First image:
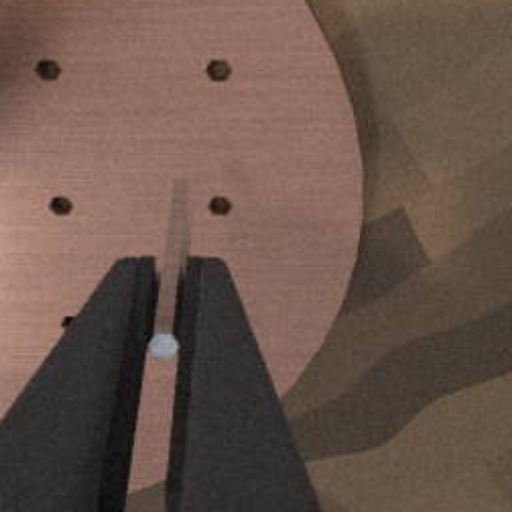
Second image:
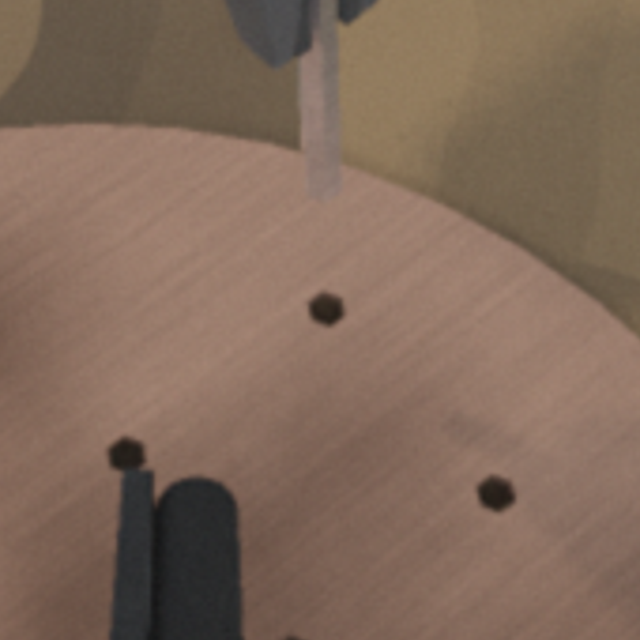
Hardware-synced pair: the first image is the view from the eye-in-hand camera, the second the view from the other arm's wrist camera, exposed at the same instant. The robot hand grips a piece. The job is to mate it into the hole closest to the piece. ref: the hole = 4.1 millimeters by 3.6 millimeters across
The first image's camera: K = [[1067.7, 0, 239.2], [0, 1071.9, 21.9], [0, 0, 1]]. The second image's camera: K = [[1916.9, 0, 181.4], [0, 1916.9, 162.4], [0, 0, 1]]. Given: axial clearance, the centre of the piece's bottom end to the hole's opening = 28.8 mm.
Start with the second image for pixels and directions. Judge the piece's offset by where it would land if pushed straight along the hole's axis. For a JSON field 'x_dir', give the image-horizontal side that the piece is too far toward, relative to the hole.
left
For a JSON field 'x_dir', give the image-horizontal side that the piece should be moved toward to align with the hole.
right
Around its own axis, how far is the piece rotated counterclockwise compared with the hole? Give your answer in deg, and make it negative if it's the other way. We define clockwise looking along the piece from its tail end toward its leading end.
0
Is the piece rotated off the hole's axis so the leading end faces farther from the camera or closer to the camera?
closer
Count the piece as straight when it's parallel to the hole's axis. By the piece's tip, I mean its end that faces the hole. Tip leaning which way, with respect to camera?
Toward the camera.
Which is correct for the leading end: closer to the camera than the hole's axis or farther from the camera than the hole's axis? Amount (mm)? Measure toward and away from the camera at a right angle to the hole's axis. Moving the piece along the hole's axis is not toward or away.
closer, 3 mm
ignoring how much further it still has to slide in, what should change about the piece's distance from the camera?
make it farther
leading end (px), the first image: (181, 188)
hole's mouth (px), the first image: (218, 70)
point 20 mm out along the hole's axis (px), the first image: (215, 146)
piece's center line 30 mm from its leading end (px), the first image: (165, 326)
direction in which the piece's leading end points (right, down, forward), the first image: [0.00, -0.30, 0.95]
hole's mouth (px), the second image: (326, 309)
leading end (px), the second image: (322, 188)
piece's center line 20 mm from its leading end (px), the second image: (316, 32)
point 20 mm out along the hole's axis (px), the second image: (345, 211)
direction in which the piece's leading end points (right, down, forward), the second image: [0.08, 0.62, 0.78]
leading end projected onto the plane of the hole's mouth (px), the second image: (297, 332)
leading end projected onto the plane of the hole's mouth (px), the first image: (191, 72)
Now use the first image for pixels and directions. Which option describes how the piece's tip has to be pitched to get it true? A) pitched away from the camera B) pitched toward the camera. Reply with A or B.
B
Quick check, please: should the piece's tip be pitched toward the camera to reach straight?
Yes
